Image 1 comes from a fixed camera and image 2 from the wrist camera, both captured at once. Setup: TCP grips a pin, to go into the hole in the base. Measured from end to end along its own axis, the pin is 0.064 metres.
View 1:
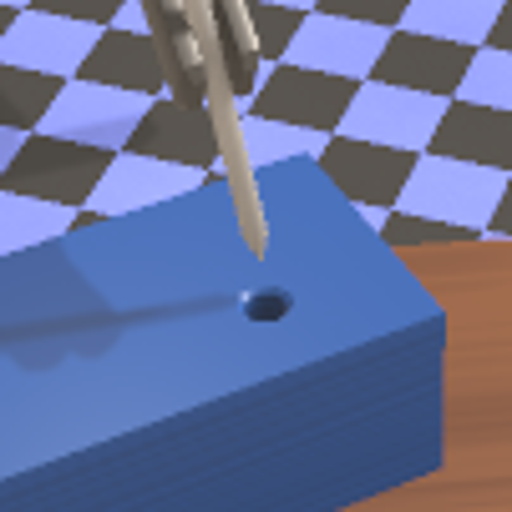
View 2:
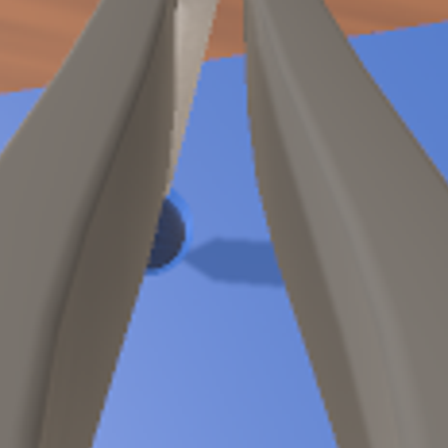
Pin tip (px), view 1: (261, 258)
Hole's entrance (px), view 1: (265, 303)
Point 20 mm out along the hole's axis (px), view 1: (262, 199)
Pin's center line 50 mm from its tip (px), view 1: (200, 21)
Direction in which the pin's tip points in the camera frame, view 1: [0.08, 0.71, 0.70]
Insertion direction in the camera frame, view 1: [-0.05, 0.82, 0.58]
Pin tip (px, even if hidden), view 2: (143, 212)
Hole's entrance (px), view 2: (149, 228)
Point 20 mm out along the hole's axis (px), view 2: (132, 138)
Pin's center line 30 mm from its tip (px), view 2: (187, 25)
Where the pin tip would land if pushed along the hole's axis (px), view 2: (149, 244)
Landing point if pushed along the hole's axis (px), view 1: (262, 298)

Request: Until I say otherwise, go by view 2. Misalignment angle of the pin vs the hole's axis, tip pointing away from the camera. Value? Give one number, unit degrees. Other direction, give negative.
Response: -4

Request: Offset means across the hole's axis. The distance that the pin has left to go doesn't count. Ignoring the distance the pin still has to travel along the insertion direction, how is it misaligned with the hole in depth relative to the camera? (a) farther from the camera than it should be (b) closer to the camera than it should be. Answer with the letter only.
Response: b

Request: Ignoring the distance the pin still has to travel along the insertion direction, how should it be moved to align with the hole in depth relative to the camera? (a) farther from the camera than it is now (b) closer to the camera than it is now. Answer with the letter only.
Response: a

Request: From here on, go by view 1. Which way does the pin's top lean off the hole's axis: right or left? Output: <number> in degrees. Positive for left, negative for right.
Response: 8

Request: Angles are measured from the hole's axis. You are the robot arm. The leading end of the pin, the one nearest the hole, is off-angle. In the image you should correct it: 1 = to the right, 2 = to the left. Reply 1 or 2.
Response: 2
